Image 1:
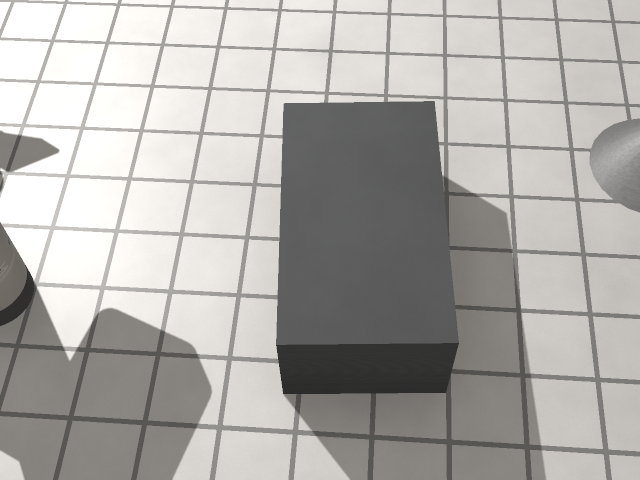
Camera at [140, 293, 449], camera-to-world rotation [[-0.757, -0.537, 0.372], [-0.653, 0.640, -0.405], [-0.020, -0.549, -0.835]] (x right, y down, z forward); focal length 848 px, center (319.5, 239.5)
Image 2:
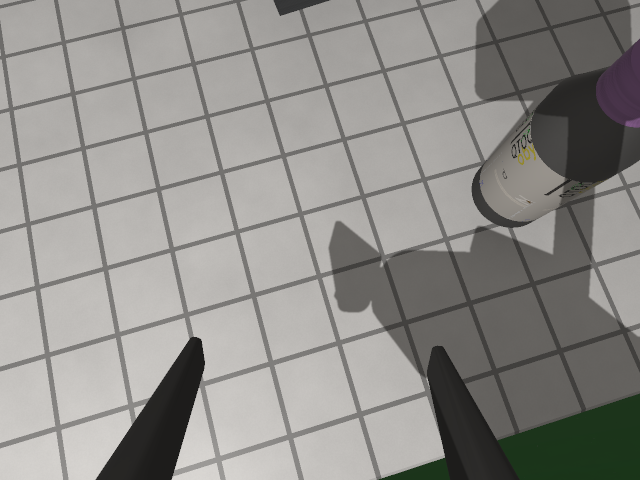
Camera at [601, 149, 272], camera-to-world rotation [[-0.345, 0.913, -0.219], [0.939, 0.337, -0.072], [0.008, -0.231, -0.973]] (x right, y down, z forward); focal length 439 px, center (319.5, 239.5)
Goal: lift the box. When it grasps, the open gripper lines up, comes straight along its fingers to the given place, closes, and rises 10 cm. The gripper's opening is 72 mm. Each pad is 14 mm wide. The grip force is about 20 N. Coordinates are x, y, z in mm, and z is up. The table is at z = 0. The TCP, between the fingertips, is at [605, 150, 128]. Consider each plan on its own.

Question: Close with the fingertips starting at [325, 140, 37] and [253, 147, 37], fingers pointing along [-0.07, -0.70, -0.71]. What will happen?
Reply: It slips out as the fingers close.

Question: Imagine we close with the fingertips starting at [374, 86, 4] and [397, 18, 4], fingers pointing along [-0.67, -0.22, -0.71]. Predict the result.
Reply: A finger hits the table on the way in.
